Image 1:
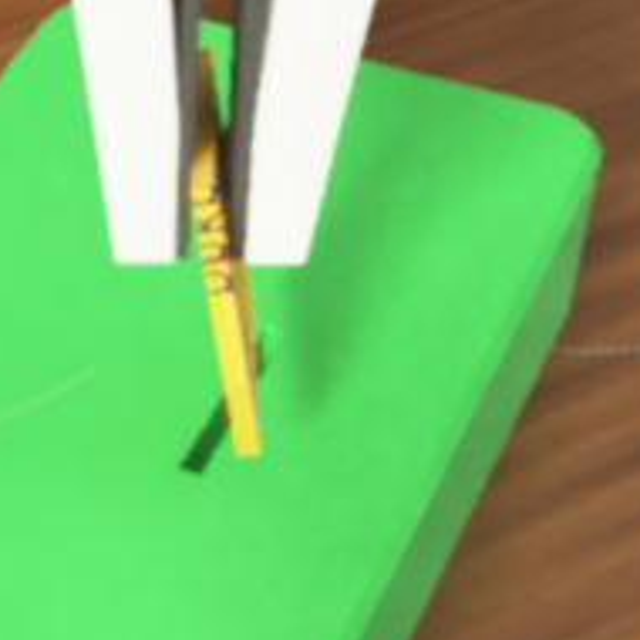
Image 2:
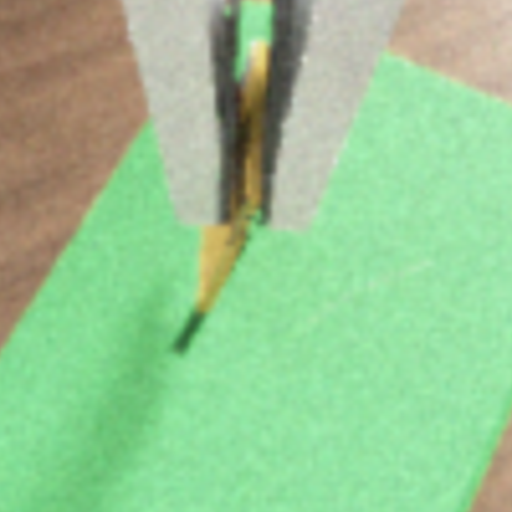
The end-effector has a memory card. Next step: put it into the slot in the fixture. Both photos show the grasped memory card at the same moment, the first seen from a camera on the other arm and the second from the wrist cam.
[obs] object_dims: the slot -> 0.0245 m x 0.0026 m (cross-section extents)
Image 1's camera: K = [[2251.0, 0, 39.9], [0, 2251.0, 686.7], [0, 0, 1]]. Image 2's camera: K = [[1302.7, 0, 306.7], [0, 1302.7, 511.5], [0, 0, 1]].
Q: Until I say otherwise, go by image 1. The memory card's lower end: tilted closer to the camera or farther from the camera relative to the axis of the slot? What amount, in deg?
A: 2 degrees closer
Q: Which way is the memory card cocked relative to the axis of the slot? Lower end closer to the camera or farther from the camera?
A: closer
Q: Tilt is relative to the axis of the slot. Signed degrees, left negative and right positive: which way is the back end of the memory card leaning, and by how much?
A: -11°
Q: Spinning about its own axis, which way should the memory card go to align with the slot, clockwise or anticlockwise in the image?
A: It should go clockwise.
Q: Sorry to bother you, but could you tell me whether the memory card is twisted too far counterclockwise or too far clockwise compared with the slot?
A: Counterclockwise
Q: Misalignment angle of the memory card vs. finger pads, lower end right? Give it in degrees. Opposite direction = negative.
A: 10
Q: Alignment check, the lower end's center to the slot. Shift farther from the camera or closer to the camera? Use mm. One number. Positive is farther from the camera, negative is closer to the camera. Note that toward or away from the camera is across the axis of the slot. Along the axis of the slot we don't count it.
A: 5
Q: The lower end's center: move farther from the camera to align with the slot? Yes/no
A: yes
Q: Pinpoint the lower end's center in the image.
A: x=246, y=379
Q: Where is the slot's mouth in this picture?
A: x=233, y=398
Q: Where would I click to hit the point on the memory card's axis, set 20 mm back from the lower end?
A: x=219, y=219
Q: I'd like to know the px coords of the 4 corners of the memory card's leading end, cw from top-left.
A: x=233, y=310, x=253, y=307, x=259, y=453, x=238, y=456
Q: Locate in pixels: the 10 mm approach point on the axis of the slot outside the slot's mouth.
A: x=238, y=326
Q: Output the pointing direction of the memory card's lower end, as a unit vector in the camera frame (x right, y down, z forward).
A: [0.20, 0.68, 0.71]
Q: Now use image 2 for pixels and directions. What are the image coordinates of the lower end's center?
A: x=208, y=240
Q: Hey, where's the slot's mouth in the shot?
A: x=211, y=291
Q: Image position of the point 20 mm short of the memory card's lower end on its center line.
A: x=237, y=169
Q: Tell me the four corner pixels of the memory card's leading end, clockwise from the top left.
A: x=205, y=171, x=219, y=173, x=210, y=313, x=196, y=311
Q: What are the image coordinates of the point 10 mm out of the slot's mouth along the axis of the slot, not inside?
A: x=213, y=255
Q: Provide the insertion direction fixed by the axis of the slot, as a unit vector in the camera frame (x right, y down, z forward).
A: [-0.09, 0.37, 0.93]
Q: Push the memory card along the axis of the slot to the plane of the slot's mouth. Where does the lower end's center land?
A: x=207, y=265
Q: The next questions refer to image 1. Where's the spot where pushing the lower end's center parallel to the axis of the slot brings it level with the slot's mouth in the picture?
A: x=242, y=427
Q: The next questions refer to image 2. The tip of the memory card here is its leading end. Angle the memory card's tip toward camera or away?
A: toward
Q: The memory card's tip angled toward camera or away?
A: away
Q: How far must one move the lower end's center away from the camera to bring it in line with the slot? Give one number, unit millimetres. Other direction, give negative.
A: -5
